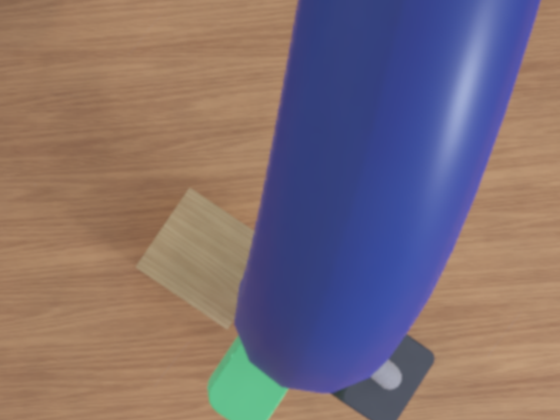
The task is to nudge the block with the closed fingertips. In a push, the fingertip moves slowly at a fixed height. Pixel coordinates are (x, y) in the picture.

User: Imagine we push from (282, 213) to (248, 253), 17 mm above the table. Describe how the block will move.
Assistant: It slides, and turns clockwise by about 15° (seen from above).
